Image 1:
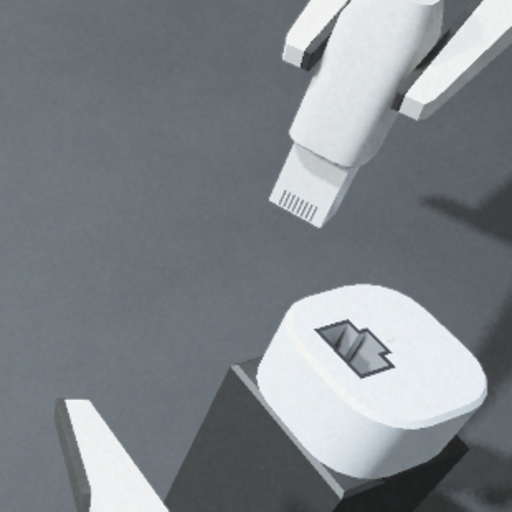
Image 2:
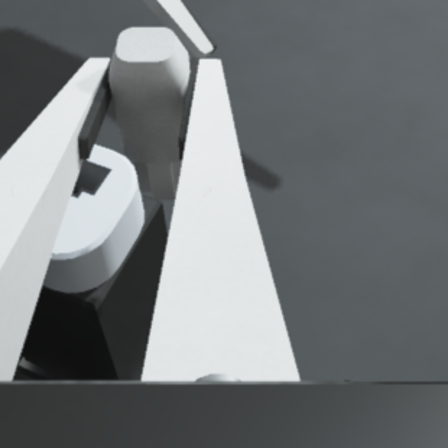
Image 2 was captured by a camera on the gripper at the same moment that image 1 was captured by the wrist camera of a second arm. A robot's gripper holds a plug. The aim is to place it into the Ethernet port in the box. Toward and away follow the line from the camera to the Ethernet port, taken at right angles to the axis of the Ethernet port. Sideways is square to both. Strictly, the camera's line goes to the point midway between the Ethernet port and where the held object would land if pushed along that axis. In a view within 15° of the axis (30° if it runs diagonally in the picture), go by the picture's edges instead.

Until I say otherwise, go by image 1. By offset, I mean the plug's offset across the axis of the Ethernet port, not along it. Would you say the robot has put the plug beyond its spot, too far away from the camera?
Yes
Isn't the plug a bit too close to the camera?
No
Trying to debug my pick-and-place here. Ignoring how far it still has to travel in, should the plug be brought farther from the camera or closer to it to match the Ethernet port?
Closer
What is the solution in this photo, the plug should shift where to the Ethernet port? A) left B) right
B
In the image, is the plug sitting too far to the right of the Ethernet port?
No
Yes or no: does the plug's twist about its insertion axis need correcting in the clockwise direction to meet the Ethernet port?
Yes
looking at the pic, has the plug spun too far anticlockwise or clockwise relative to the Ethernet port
anticlockwise
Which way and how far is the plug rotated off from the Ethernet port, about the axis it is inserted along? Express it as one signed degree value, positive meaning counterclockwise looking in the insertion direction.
+22.8°
